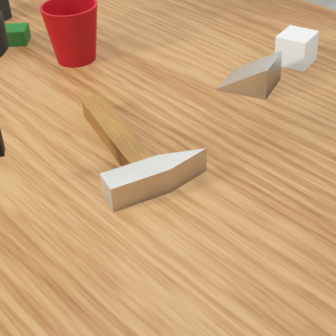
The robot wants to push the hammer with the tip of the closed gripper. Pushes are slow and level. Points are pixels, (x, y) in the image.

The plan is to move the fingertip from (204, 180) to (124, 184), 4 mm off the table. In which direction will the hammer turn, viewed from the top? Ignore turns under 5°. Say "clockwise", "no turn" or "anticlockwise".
anticlockwise
